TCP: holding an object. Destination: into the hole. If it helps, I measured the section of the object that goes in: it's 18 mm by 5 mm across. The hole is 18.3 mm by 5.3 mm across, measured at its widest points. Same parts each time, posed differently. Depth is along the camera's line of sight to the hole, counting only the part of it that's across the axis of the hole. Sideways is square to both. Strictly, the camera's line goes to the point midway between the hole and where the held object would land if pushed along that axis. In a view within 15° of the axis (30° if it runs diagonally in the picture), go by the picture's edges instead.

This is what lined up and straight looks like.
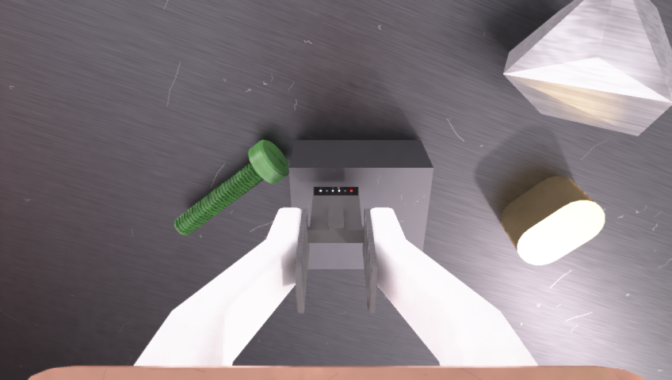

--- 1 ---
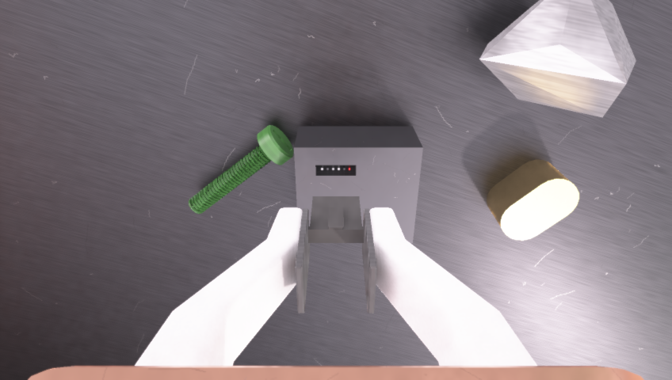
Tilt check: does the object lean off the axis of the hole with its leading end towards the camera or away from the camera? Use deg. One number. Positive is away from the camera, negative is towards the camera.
0
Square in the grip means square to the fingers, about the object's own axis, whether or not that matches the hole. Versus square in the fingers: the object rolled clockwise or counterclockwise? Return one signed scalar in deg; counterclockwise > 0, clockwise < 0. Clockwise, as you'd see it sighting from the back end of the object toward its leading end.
0
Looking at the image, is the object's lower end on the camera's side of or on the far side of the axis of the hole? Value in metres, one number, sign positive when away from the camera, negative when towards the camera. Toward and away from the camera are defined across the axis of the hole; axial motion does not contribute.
0.0000
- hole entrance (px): (335, 170)

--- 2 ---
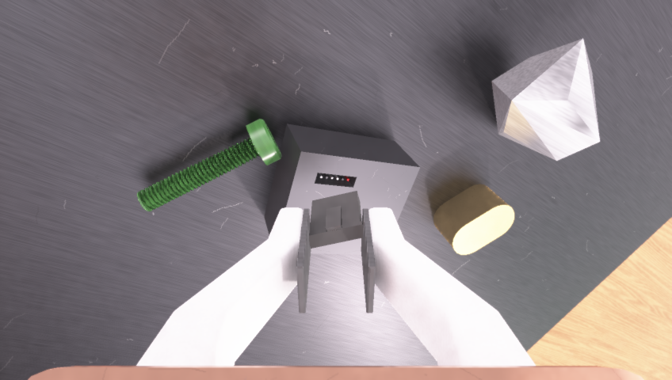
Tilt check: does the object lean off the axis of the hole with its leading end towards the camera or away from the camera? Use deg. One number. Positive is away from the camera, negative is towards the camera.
11
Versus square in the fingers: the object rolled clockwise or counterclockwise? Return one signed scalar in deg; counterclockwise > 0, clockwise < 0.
15
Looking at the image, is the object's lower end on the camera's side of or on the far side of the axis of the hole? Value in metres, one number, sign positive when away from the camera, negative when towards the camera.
-0.0026
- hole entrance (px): (335, 180)

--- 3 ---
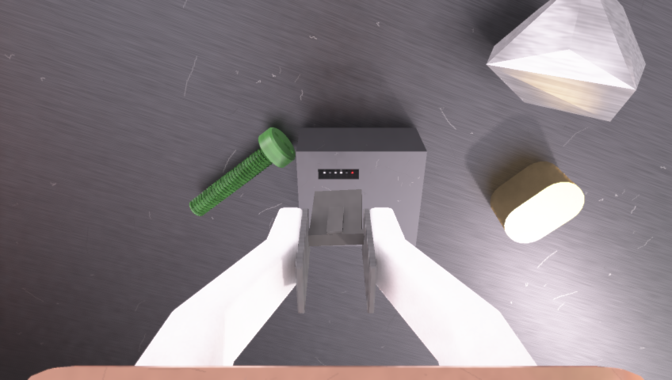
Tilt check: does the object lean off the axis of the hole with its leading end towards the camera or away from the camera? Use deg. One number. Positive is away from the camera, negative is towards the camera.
-10
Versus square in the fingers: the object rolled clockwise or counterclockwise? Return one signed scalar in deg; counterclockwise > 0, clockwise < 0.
6
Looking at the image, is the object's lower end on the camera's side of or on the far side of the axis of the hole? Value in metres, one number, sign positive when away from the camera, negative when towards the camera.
-0.0044
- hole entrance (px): (338, 174)

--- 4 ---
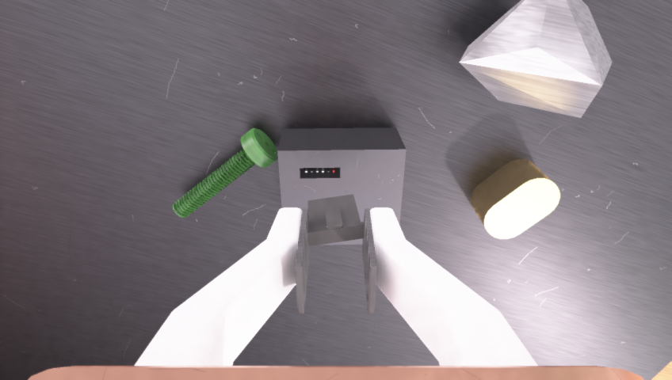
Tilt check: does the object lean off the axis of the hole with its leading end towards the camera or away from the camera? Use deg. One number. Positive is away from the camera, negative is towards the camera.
2
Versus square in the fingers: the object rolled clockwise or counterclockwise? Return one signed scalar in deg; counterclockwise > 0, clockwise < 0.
7
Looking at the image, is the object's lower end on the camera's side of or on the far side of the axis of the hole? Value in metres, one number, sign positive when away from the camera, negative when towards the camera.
-0.0007
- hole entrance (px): (320, 173)
